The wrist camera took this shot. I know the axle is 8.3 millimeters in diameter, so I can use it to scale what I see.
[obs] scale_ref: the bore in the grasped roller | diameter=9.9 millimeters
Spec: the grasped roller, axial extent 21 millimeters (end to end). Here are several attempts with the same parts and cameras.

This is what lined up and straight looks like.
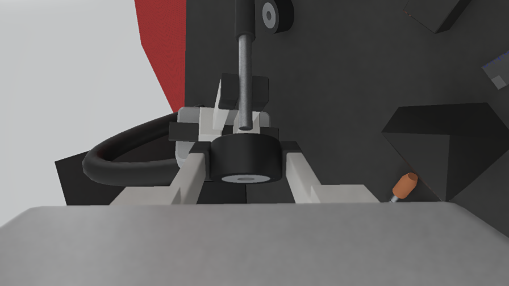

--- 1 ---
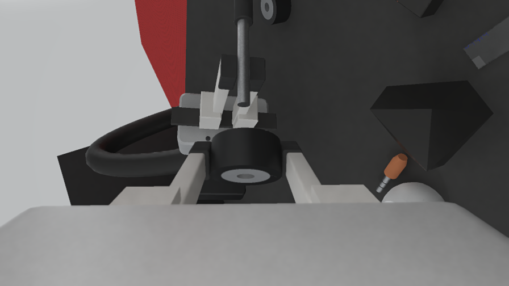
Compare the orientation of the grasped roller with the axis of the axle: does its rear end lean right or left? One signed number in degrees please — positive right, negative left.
-1

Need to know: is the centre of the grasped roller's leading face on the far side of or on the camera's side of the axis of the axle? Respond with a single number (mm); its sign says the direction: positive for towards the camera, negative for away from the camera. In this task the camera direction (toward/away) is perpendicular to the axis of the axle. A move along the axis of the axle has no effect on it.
7.9

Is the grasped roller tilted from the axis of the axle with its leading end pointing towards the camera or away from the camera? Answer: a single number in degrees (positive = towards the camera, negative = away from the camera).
-6
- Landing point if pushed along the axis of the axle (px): [245, 99]

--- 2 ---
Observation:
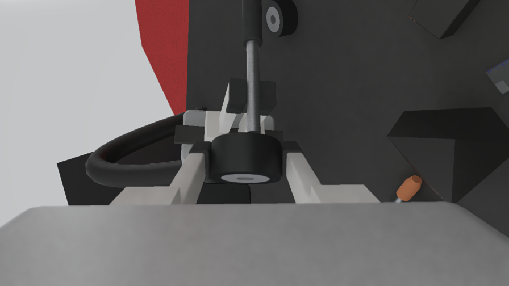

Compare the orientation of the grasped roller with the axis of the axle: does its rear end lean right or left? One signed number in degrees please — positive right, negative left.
-2

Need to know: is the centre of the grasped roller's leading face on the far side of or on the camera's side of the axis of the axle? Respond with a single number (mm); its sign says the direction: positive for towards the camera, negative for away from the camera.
3.3

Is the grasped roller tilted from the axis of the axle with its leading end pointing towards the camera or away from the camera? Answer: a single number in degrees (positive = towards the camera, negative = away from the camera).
-1
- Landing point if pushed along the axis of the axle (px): [246, 131]

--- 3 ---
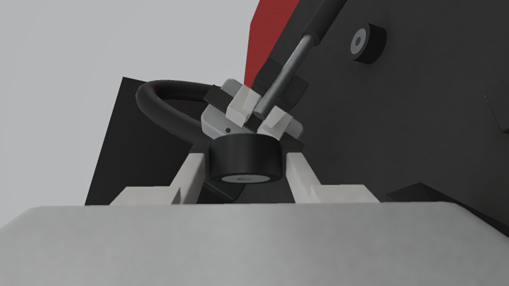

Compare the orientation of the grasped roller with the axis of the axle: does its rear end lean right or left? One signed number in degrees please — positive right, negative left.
32

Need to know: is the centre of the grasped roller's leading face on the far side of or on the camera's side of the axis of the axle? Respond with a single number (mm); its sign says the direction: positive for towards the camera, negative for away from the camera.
-4.8
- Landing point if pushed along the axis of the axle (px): [260, 120]

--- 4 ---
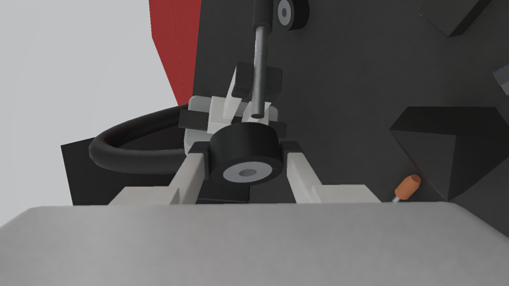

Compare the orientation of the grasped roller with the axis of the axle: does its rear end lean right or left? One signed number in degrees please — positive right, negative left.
10

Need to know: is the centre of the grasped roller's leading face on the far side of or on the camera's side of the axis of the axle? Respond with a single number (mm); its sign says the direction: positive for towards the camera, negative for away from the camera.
1.3

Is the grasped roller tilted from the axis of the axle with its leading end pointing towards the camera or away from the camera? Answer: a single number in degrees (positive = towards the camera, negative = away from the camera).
-14
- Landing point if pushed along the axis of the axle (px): [245, 114]

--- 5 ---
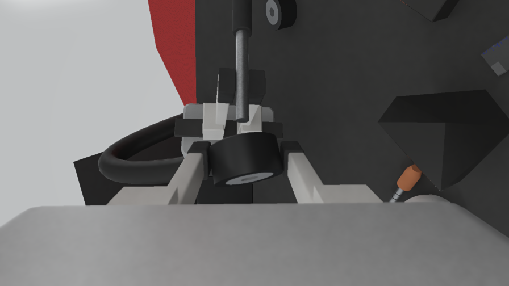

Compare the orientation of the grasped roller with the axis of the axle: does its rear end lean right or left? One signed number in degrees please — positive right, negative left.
11

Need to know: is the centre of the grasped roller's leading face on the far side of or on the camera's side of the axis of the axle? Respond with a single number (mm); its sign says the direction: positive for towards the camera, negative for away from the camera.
3.4

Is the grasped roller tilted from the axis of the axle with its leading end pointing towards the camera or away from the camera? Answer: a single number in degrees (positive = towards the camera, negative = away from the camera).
0
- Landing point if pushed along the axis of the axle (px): [242, 118]

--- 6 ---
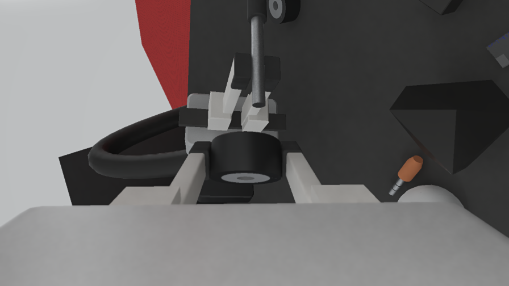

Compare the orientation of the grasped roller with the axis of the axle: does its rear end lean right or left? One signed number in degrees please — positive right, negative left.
-1

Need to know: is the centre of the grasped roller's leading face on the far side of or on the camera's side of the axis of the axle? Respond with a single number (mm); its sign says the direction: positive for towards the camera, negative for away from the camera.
1.5

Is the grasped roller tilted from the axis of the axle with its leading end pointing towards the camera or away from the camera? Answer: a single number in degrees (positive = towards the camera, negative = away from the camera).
-2
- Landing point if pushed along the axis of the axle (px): [245, 104]

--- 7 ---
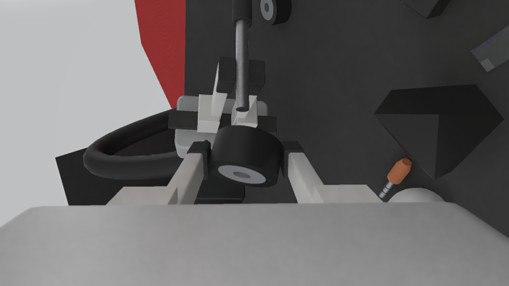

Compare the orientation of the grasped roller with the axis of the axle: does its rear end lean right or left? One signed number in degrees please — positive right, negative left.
-13

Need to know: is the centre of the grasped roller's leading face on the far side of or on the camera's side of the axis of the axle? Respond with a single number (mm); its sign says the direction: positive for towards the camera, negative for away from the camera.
1.6

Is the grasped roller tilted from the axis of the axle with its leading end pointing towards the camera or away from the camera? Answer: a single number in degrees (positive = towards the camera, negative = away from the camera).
-8
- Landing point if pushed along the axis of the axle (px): [249, 108]
